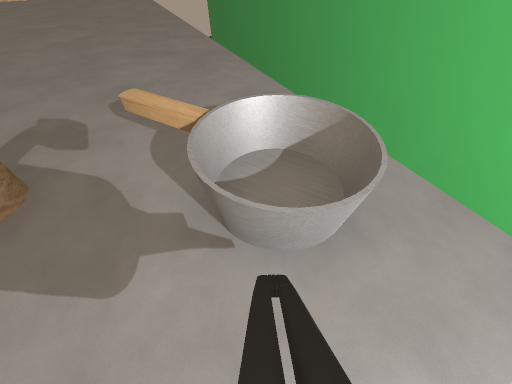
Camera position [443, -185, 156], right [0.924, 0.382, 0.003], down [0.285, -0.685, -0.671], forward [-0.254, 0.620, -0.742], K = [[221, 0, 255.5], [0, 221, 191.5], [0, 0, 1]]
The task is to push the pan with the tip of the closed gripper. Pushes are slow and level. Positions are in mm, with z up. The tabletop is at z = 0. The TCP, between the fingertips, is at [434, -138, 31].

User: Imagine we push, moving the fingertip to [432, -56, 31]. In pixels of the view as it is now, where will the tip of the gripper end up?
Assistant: [305, 181]

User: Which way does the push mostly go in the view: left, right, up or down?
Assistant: up

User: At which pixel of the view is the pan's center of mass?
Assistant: [273, 170]

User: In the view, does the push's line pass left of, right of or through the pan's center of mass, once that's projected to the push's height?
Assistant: Right of it

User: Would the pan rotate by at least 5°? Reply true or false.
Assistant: true
